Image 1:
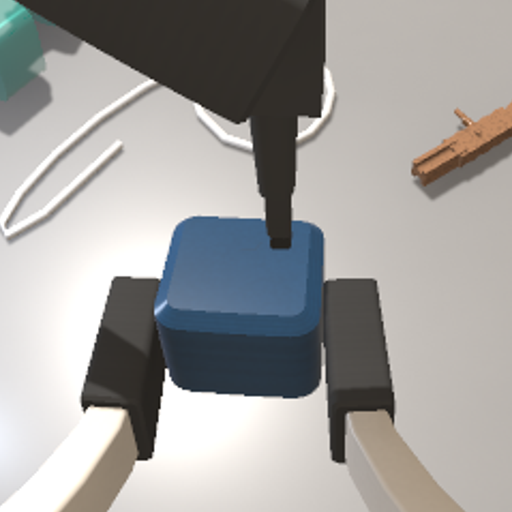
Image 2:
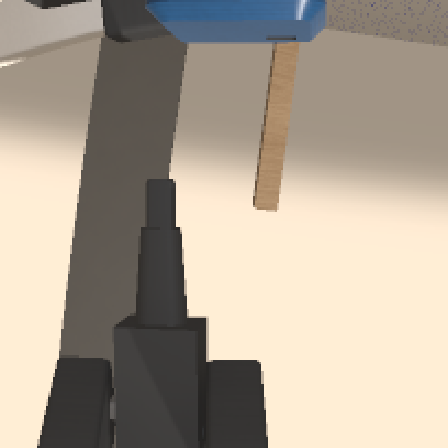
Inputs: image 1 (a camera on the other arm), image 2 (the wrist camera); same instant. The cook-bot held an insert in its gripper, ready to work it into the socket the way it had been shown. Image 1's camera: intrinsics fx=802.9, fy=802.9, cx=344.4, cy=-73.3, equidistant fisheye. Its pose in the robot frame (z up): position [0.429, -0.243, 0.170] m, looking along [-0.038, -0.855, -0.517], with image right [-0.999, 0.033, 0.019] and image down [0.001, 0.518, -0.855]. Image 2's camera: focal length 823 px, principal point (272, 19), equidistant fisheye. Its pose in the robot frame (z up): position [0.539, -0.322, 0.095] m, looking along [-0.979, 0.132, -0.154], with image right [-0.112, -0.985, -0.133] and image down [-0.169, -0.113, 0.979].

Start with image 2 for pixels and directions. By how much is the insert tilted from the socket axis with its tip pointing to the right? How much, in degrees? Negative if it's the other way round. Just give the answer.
-0.1

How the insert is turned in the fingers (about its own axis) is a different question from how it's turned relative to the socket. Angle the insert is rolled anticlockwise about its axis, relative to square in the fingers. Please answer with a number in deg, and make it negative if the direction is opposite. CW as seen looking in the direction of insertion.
7.5

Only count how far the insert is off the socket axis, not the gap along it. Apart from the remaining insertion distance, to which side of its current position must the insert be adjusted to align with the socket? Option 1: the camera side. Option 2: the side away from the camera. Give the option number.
1

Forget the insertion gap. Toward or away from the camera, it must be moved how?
Toward the camera
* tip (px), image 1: (279, 227)
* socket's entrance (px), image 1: (281, 239)
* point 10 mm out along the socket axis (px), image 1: (278, 185)
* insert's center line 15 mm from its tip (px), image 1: (274, 116)
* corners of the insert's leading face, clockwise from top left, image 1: (270, 217), (291, 218), (289, 238), (267, 237)
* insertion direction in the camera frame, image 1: [-0.01, 0.92, 0.40]
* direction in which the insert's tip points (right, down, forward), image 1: [-0.01, 0.92, 0.40]
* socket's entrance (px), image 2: (281, 38)
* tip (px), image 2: (160, 179)
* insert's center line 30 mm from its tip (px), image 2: (163, 400)
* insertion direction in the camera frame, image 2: [0.00, -0.99, 0.17]
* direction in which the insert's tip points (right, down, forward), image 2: [0.00, -0.99, 0.17]
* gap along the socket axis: 18.2 mm
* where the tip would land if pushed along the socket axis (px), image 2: (162, 41)
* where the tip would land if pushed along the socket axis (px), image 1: (285, 331)
